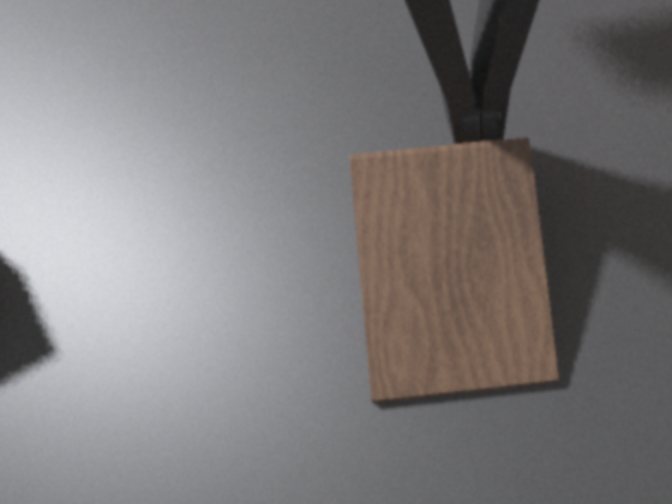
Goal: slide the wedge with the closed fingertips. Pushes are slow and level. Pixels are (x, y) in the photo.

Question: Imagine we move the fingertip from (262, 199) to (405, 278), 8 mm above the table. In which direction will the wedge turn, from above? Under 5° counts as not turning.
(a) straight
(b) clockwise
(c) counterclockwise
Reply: c
